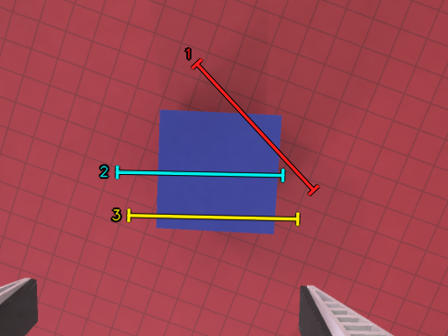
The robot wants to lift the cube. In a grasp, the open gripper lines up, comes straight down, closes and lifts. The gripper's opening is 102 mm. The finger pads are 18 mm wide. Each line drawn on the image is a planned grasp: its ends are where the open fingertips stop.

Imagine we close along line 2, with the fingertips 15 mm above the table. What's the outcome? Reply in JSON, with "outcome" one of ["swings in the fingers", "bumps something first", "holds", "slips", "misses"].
{"outcome": "holds"}
